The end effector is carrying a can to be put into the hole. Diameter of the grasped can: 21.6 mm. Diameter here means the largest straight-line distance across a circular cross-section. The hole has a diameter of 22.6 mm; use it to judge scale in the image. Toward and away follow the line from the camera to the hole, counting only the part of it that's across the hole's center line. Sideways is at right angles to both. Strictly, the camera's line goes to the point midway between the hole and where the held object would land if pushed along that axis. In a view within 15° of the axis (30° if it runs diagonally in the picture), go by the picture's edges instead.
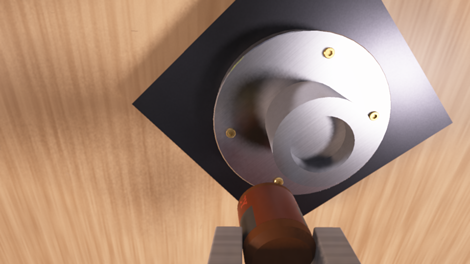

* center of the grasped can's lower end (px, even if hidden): x=265, y=203
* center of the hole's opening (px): x=322, y=145
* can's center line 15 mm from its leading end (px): x=274, y=233
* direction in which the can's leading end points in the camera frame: [-0.08, -0.39, 0.92]
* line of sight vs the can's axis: 40.3 degrees
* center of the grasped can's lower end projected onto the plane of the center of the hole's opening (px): x=264, y=197
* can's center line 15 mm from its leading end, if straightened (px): x=269, y=233

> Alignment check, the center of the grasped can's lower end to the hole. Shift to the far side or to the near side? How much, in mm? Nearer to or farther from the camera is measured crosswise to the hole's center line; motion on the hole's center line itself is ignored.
14 mm to the near side

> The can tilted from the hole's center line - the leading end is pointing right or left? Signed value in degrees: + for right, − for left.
-5.1

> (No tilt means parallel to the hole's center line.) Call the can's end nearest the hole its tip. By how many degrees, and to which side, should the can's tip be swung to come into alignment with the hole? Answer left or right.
5.1 degrees, right
